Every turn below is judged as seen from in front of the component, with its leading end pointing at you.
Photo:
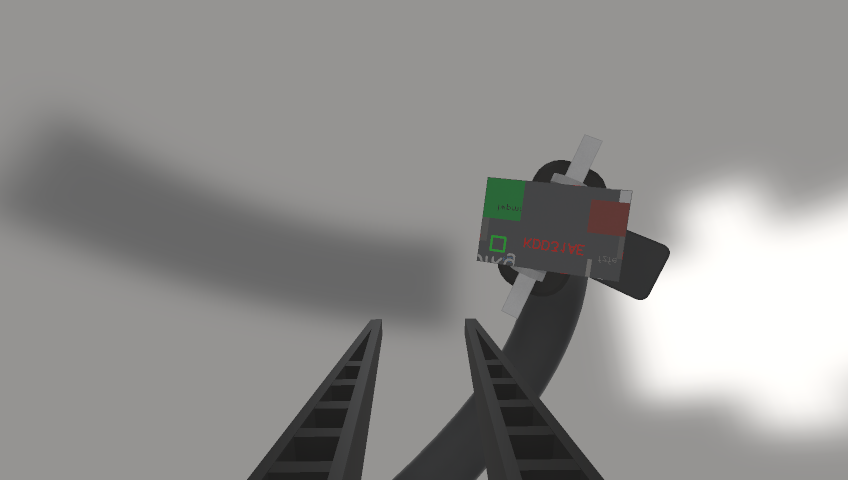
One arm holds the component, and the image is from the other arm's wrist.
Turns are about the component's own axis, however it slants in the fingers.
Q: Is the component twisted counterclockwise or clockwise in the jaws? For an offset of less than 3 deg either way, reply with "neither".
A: Counterclockwise
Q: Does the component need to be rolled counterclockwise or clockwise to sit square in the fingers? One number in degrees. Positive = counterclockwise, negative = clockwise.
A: -17
